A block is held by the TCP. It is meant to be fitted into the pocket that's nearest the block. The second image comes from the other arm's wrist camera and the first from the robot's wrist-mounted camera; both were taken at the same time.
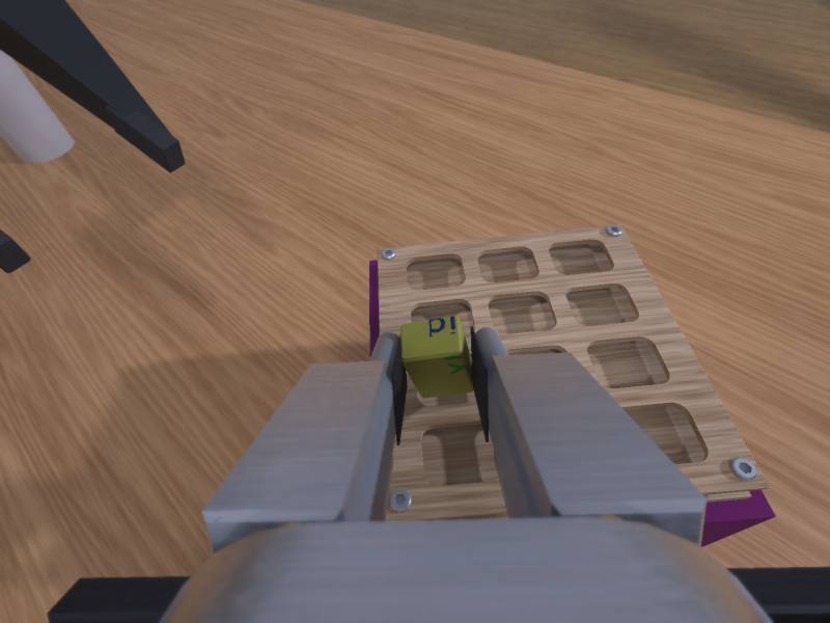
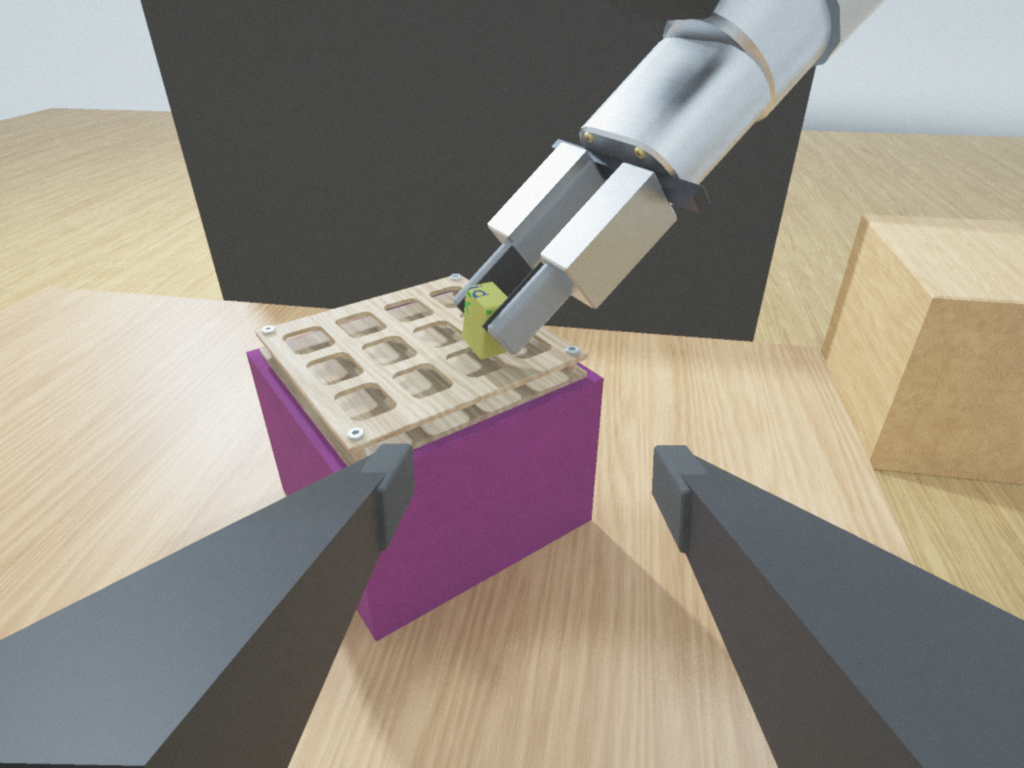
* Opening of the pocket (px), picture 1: (450, 378)
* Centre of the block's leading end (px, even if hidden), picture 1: (446, 378)
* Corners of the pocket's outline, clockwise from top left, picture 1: (414, 358), (480, 352), (489, 400), (418, 407)
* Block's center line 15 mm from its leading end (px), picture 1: (438, 357)
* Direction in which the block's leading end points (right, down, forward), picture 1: [0.25, 0.56, 0.79]
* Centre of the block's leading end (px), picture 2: (483, 345)
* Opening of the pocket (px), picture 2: (475, 360)
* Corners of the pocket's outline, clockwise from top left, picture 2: (442, 356), (478, 343), (509, 365), (471, 380)
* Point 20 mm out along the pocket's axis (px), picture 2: (473, 322)
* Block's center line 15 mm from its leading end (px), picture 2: (486, 318)
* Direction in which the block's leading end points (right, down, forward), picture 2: [-0.13, 0.76, 0.64]
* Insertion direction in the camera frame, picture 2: [0.01, 0.84, 0.55]
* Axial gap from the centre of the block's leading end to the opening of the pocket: 8 mm
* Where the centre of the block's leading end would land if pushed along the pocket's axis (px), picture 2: (484, 359)
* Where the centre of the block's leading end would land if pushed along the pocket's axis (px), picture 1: (446, 388)
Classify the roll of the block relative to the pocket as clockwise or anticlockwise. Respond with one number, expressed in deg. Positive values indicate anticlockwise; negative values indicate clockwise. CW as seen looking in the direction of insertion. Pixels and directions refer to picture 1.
-4
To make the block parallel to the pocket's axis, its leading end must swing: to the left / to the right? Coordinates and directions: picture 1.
Left
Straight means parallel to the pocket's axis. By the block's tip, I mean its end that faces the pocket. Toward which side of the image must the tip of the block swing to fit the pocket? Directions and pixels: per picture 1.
Left
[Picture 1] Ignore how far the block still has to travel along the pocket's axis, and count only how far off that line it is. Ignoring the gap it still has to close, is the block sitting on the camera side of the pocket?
Yes
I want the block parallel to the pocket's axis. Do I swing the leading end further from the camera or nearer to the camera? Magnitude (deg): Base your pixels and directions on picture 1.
Nearer, 3°
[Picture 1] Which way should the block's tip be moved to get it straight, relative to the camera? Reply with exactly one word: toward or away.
toward
